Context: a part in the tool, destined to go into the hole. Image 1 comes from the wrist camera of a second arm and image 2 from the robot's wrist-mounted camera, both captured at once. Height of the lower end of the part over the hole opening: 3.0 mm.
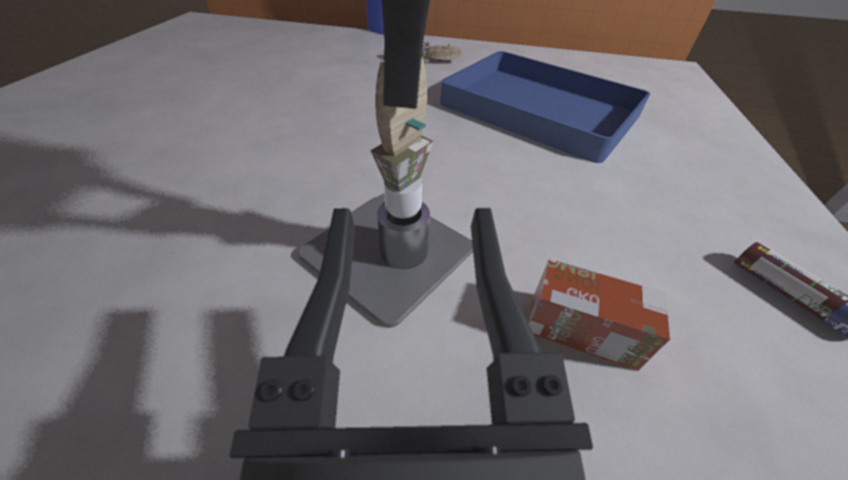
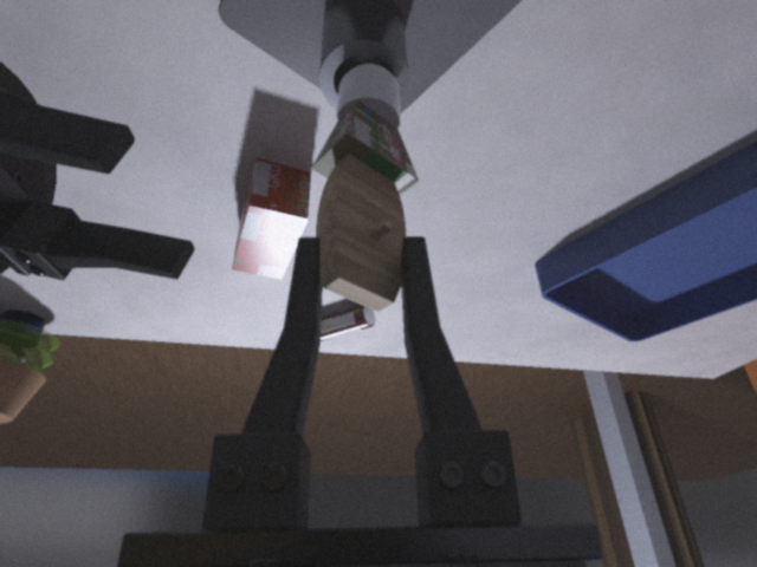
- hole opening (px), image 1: [403, 213]
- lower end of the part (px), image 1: [403, 207]
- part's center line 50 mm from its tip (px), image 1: [402, 129]
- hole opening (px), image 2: [364, 82]
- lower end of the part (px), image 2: [369, 87]
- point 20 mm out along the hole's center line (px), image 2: [364, 121]
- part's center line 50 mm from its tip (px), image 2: [364, 197]
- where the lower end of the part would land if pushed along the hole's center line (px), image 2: [369, 81]
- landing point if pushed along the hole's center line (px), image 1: [403, 211]
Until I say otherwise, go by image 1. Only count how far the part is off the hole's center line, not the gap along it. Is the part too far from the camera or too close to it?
Too far from the camera, by 1.8 mm.
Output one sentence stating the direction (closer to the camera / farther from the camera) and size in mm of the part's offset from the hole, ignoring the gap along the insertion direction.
The part is 1.8 mm farther from the camera.
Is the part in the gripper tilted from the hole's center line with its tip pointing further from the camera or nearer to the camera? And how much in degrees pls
further, 2°
